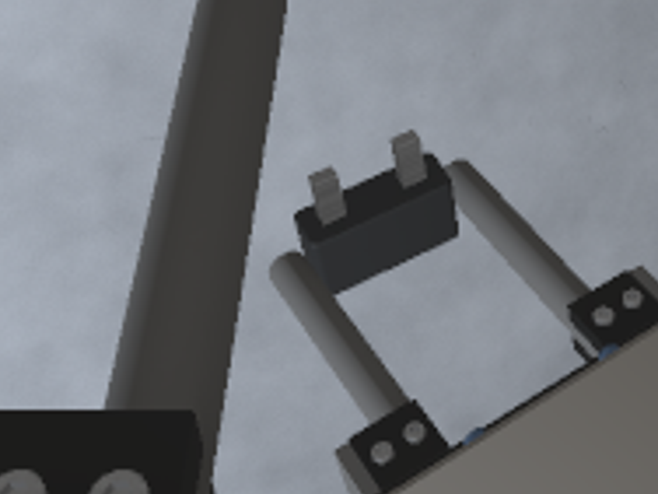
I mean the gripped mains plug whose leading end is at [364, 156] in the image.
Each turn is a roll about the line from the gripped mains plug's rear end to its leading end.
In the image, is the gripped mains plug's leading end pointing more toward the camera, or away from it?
toward

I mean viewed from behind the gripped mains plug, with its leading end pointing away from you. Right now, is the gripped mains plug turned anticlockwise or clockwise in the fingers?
anticlockwise
